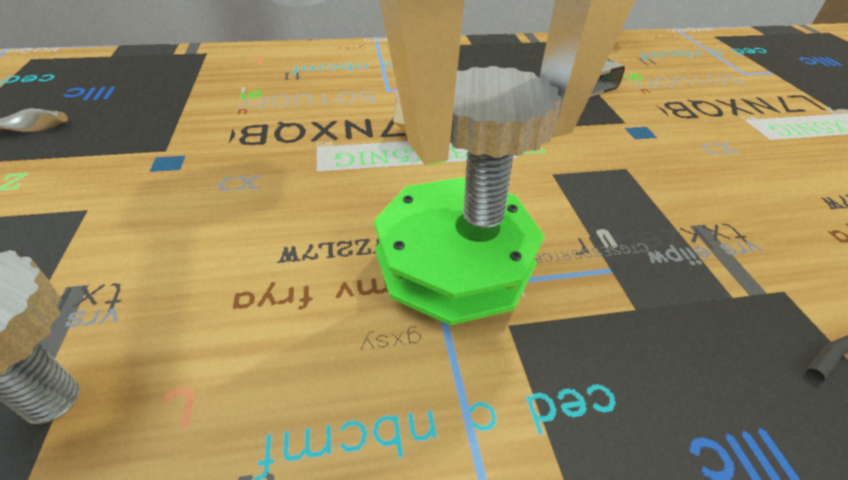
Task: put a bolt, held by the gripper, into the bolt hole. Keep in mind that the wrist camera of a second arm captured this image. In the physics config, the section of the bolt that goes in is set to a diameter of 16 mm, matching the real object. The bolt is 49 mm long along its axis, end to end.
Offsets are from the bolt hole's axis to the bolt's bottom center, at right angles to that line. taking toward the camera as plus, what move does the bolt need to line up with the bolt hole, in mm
+4.0 mm

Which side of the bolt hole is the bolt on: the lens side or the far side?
the far side

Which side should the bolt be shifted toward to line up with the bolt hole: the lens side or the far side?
the lens side

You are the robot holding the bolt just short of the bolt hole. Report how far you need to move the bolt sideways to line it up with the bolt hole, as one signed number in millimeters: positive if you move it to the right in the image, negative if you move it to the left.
-1.6 mm

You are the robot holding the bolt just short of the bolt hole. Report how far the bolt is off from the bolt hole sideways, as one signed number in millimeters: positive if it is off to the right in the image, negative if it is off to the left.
+1.6 mm

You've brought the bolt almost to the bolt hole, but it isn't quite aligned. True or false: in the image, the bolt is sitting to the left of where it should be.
False

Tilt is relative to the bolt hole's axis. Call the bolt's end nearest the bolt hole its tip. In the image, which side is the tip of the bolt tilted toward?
Right

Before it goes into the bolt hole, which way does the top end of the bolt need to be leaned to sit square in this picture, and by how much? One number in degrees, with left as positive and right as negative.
-2°

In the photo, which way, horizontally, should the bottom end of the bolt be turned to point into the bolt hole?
Left
